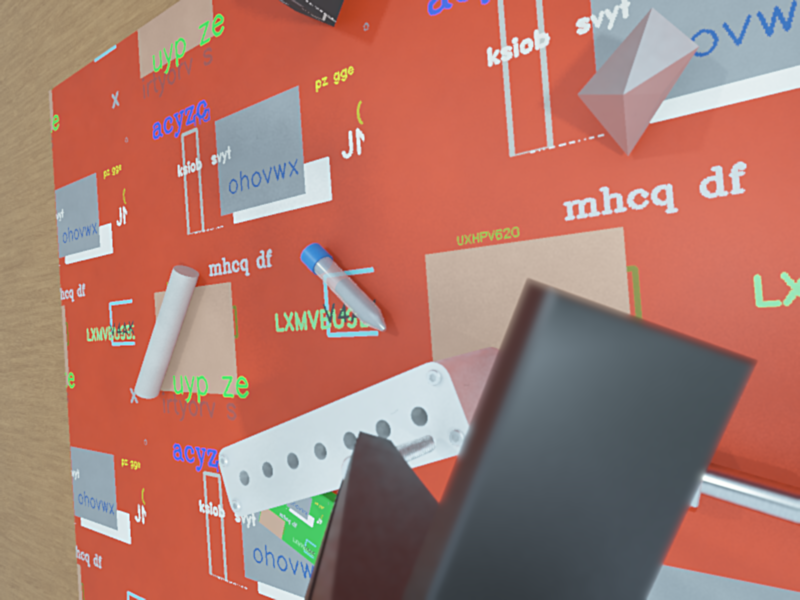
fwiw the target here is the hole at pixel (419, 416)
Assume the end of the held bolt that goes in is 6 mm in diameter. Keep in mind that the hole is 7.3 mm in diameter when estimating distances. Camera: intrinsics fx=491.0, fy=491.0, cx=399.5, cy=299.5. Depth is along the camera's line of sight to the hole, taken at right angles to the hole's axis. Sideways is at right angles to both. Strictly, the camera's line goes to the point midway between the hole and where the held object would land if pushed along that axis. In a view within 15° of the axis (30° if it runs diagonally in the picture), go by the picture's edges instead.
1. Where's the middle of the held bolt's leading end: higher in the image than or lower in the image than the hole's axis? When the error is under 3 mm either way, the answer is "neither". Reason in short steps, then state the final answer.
Tip at (428, 443), hole at (419, 416)
Gap along the axis ≈ 4.4 mm
Pushed straight in, it lands at (435, 440)
Its miss has a component of 28.1 px down in the image
Scale that way ≈ 2.91 px/mm
Offset = 28.1 / 2.91 = 9.7 mm
So: Lower
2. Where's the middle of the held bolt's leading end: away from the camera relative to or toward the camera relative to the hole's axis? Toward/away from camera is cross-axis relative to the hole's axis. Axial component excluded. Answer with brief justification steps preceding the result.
Tip at (428, 443), hole at (419, 416)
Gap along the axis ≈ 4.4 mm
Pushed straight in, it lands at (435, 440)
Its miss has a component of 4.5 px toward the camera
Scale that way ≈ 2.35 px/mm
Offset = 4.5 / 2.35 = 1.9 mm
So: Toward
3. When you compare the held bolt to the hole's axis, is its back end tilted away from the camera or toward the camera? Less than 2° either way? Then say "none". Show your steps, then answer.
If it were straight, the held bolt would be seen about 34° from end-on
It's seen about 30° from end-on
Its back end leans 34 - 30 = 4° toward the camera, so its tip points away from the camera
So: Toward
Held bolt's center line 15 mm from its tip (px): (406, 452)
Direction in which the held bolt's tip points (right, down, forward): [0.52, 0.07, 0.85]
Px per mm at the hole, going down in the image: 2.9
